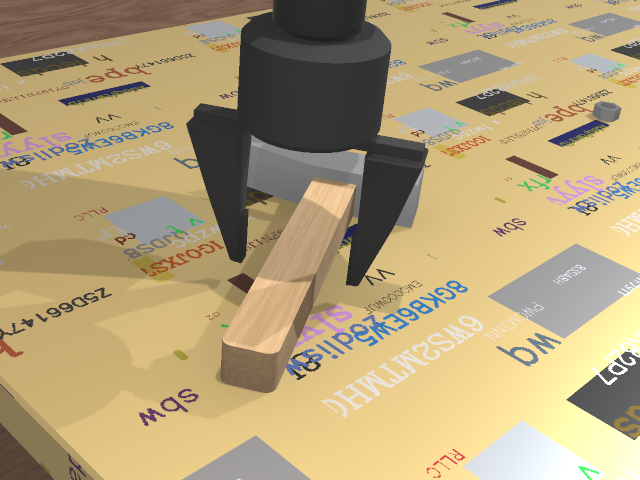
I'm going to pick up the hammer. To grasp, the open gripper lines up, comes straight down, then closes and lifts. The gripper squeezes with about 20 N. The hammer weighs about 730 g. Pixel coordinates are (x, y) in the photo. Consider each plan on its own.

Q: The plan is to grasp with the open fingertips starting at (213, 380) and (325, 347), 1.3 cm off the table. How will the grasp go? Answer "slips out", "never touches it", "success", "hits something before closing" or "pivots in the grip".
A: slips out

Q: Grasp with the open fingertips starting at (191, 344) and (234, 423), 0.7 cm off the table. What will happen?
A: The fingers miss it, and close on air.
